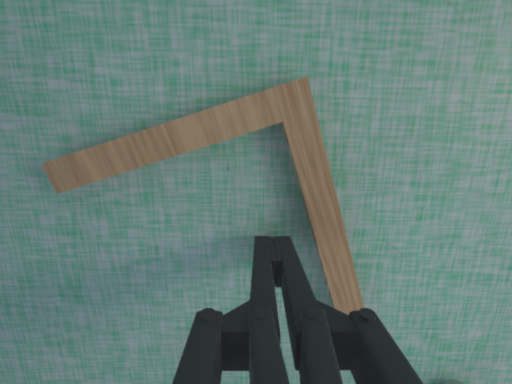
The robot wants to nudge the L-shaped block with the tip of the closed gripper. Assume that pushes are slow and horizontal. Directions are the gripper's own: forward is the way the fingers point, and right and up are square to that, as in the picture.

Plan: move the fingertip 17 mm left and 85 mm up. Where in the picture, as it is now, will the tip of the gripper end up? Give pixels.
(235, 59)

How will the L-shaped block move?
It slides along with almost no turn.
